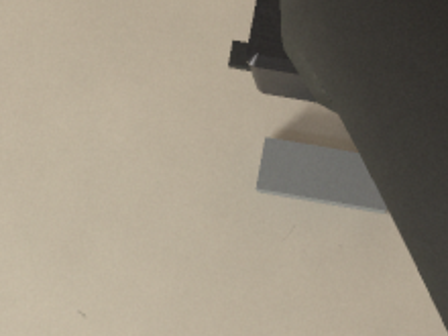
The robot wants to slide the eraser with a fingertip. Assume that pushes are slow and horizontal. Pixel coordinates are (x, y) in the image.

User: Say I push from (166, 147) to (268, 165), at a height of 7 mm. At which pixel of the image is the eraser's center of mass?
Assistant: (326, 175)

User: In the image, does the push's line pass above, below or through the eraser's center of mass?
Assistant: Through it

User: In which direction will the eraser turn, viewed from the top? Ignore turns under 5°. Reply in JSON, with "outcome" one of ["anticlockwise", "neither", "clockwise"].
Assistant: {"outcome": "neither"}
